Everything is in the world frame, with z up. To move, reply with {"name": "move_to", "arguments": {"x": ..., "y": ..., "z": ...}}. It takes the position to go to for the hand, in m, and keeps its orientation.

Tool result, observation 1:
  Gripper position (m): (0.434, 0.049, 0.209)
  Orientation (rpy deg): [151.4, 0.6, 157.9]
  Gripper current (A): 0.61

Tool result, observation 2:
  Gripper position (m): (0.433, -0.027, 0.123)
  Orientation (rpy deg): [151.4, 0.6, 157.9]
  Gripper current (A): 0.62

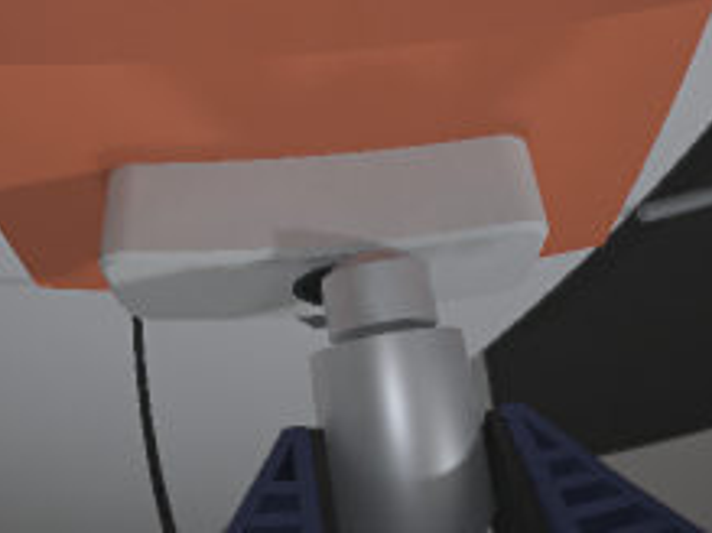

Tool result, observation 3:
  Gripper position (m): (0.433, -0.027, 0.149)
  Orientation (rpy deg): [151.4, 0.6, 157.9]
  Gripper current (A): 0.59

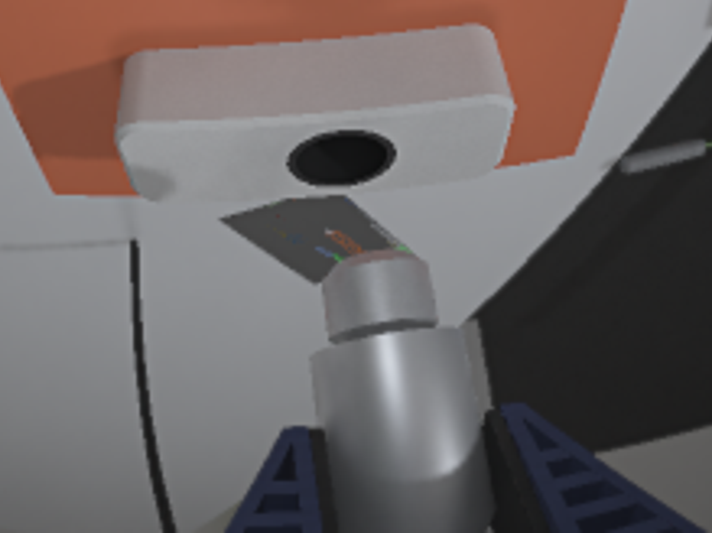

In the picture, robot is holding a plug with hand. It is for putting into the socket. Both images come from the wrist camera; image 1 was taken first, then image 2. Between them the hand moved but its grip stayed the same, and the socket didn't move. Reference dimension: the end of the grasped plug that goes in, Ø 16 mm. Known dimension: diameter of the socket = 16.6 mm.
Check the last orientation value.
[151.4, 0.6, 157.9]

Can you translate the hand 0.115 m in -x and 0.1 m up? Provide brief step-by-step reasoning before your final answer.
Now at (0.433, -0.027, 0.149)
Move by (-0.115, 0.000, 0.100)
x: 0.433 - 0.115 = 0.318
y: -0.027 + 0.000 = -0.027
z: 0.149 + 0.100 = 0.249
Answer: {"name": "move_to", "arguments": {"x": 0.318, "y": -0.027, "z": 0.249}}
